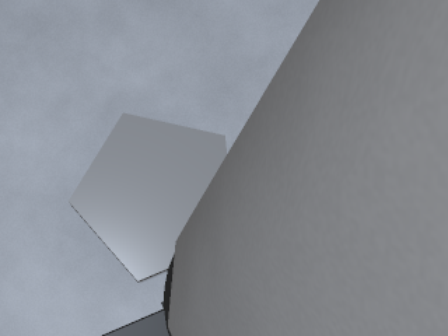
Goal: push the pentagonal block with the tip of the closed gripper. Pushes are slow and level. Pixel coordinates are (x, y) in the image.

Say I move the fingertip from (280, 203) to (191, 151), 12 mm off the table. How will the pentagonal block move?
It slides, and turns counterclockwise by about 30° (seen from above).
